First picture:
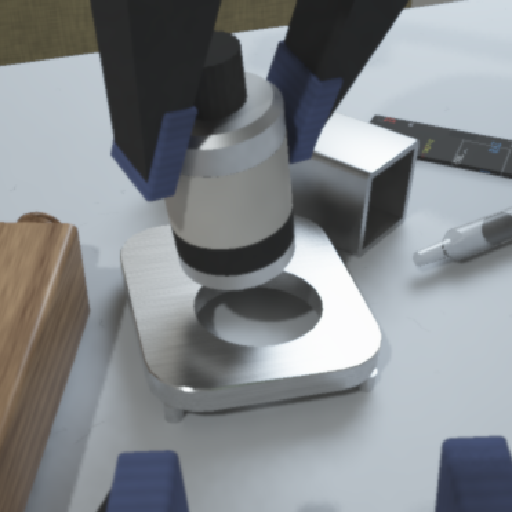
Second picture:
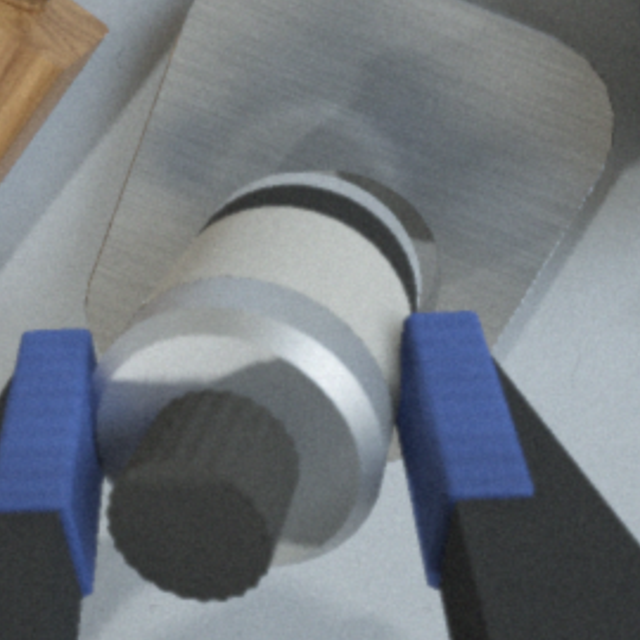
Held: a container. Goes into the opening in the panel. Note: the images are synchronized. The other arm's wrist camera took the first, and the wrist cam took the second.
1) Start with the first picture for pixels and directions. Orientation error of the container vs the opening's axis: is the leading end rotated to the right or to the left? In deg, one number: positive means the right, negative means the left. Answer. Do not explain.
8

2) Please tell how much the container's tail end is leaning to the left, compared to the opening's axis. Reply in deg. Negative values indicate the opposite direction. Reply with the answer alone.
8

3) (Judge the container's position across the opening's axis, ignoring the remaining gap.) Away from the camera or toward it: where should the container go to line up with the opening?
Toward it

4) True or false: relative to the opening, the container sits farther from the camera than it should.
True

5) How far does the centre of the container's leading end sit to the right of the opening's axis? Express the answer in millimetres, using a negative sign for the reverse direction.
-5.9

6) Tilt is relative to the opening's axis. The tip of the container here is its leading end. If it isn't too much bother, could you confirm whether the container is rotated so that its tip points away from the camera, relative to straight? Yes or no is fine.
Yes

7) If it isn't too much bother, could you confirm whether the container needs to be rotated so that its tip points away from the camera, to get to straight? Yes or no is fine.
No
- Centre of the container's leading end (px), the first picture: (237, 255)
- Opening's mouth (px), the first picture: (258, 304)
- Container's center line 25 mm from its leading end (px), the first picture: (225, 175)
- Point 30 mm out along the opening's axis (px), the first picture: (262, 207)
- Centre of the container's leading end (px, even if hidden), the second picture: (307, 274)
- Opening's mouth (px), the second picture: (322, 280)
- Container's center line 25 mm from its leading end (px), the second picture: (267, 360)
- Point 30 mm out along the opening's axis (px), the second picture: (322, 378)
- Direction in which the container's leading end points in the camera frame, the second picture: [0.32, -0.41, 0.85]
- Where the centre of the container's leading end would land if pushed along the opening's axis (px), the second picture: (308, 239)
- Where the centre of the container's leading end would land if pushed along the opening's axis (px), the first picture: (237, 295)

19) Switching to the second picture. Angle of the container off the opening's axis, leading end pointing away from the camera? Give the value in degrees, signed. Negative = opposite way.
0

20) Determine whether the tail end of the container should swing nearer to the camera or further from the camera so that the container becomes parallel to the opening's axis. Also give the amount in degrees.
0°
